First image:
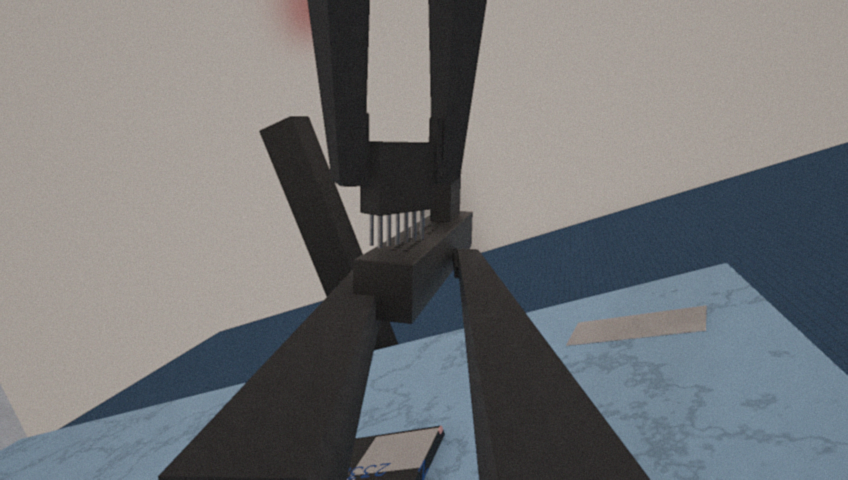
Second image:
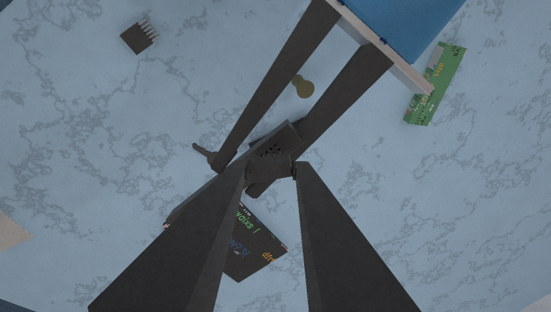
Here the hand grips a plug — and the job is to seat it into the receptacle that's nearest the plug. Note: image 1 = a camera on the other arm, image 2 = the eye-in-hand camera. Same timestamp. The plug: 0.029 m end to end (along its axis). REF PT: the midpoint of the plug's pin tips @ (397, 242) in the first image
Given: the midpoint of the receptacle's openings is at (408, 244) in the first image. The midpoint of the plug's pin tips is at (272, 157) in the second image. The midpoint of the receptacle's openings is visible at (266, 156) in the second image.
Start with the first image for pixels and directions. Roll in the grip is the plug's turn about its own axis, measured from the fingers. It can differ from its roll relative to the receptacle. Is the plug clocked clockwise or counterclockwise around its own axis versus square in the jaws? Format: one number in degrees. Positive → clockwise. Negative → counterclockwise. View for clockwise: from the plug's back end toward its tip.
-12

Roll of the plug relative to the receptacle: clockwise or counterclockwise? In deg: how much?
Clockwise, 28 degrees

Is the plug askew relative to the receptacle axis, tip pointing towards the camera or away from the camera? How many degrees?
0 degrees

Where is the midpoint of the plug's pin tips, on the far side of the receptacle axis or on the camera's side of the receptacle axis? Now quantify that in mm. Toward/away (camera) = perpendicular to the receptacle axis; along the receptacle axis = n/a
Camera's side, 2.1 mm
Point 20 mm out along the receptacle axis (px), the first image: (409, 177)
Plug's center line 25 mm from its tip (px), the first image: (398, 156)
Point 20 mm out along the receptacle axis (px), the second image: (264, 166)
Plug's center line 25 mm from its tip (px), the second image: (271, 170)
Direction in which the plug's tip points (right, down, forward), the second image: [0.02, -0.29, 0.96]
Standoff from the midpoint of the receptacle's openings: 1.0 mm
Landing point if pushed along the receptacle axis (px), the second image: (272, 156)
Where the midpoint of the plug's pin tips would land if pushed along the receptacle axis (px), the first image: (397, 245)
